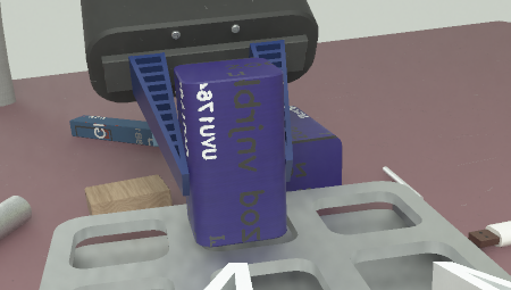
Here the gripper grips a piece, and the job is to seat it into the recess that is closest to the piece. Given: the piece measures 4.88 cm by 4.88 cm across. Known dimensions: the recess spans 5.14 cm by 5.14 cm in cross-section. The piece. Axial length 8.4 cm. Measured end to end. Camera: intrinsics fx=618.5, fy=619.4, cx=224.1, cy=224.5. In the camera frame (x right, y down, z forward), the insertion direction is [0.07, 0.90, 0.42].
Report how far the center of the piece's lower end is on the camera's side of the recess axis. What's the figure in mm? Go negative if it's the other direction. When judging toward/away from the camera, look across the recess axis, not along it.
0.8
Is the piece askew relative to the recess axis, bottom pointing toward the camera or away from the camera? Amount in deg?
0°
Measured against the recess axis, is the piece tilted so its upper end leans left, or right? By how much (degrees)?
0°
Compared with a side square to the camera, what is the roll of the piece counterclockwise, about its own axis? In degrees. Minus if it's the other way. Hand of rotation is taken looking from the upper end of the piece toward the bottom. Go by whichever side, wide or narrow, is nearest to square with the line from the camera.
10
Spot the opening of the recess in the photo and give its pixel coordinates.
(244, 226)
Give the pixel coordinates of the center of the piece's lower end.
(235, 224)
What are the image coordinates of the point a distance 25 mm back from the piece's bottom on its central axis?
(233, 181)
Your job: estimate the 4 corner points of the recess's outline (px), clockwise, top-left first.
(193, 213), (280, 203), (302, 241), (203, 253)
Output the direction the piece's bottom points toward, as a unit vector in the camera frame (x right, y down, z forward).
[0.06, 0.90, 0.42]
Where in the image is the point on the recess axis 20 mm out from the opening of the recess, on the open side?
(242, 192)
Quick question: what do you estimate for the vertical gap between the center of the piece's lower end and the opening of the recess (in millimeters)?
2.2
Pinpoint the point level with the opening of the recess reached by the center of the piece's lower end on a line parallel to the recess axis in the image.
(235, 227)
